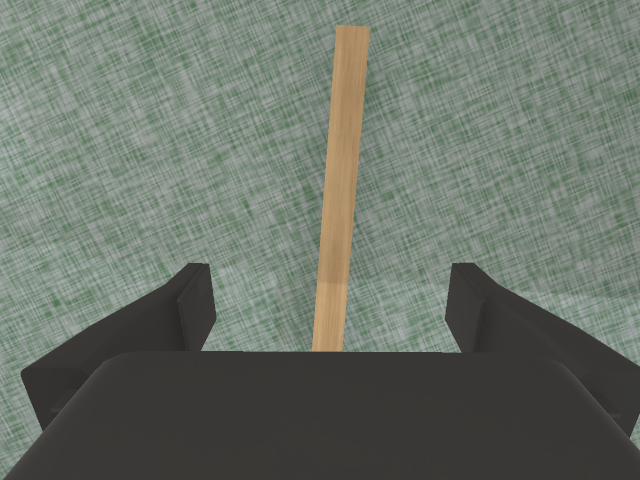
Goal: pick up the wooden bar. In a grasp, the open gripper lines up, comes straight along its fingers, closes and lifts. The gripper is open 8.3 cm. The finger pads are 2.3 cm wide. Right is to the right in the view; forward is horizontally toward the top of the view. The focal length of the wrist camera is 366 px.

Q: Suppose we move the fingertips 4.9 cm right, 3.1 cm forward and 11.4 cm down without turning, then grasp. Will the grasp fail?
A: Yes

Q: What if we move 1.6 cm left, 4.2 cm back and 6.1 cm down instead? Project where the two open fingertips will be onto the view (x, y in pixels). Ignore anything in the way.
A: (222, 337) and (377, 338)

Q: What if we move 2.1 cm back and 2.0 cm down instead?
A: (230, 328) and (429, 329)
